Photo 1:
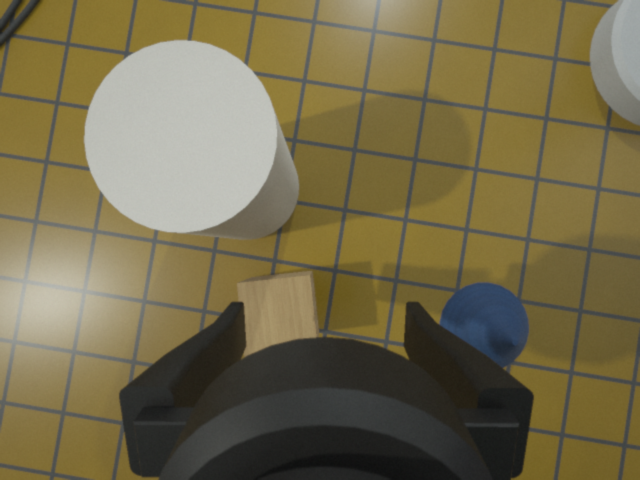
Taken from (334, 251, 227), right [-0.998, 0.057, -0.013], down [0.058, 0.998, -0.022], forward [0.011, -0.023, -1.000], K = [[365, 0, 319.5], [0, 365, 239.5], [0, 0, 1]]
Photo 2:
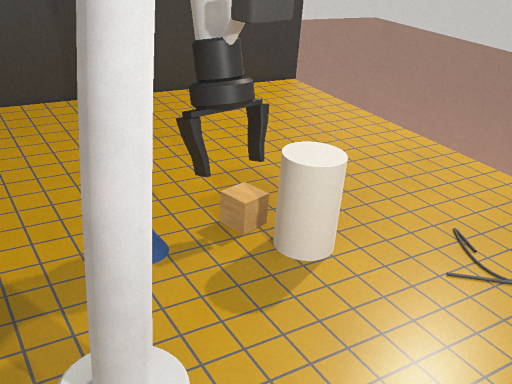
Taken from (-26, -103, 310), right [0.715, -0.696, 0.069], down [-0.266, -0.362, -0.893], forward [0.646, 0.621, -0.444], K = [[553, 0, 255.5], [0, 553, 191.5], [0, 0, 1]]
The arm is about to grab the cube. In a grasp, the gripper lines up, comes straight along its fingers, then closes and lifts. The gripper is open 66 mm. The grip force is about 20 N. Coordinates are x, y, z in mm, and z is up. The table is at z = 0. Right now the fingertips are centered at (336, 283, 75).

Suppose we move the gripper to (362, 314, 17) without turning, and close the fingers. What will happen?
A finger catches its edge, and pushes it aside.
